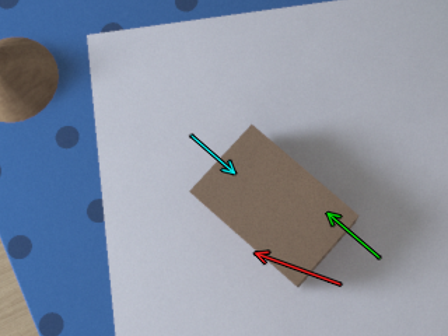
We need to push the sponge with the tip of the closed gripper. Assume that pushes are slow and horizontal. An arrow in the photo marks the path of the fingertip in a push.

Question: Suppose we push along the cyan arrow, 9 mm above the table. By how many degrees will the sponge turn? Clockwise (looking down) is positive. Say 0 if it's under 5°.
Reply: 0
